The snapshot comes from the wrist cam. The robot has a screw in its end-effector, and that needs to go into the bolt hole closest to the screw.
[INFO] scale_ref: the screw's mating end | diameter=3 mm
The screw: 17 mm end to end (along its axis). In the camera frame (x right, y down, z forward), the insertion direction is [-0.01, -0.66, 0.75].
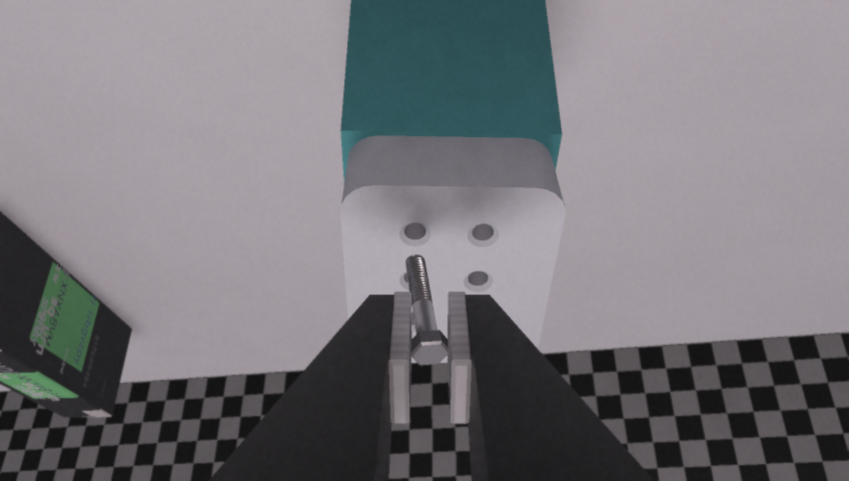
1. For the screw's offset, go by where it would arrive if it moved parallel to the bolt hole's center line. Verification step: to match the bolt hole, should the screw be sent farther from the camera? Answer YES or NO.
NO

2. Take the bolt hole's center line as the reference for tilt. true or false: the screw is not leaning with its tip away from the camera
true

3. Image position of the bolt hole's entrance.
(415, 234)

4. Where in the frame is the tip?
(414, 261)

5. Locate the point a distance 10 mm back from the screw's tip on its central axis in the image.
(423, 312)

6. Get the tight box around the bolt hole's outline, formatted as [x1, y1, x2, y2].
[404, 226, 425, 242]

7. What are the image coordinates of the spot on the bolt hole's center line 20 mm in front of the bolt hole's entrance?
(414, 334)

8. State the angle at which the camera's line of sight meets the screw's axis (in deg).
45

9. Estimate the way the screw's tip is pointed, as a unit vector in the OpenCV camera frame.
[-0.13, -0.68, 0.72]

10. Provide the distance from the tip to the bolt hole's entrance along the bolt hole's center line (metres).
0.005

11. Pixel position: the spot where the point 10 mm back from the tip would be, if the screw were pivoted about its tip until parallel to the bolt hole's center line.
(414, 310)

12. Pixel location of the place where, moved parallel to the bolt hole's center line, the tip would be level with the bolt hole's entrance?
(415, 238)
